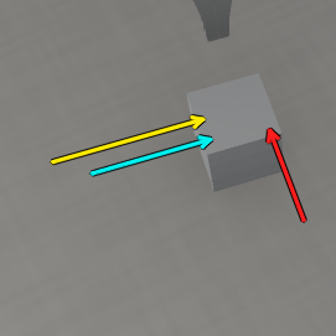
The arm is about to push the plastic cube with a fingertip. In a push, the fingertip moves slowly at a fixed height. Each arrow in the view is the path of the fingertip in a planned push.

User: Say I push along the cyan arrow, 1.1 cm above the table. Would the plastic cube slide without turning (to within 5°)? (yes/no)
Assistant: yes
